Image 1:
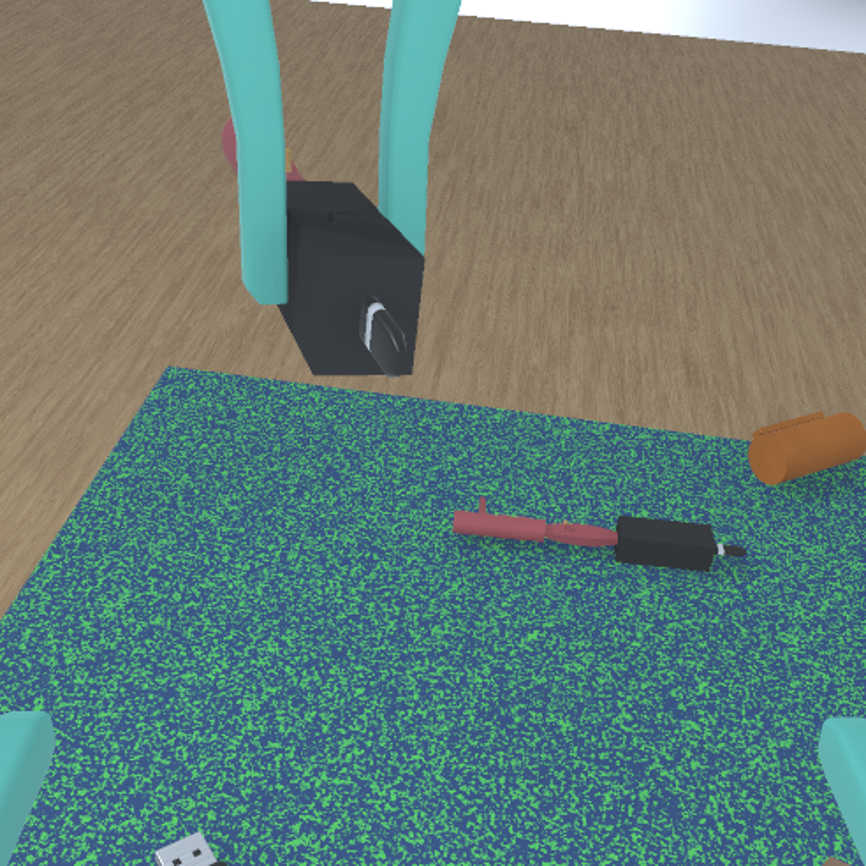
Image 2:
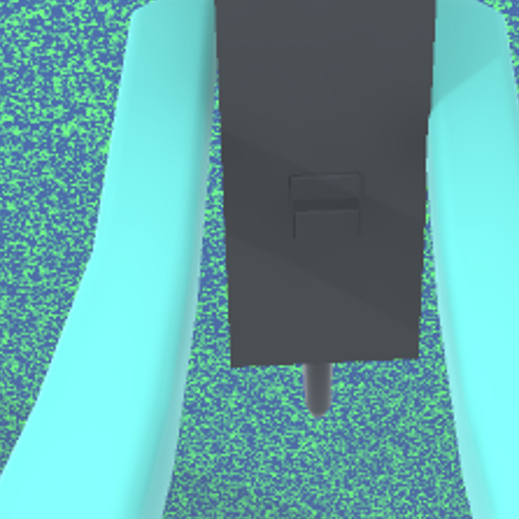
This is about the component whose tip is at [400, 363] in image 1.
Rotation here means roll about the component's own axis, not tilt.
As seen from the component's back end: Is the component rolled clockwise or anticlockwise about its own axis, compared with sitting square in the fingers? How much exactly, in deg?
4.2° anticlockwise
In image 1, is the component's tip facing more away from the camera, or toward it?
toward
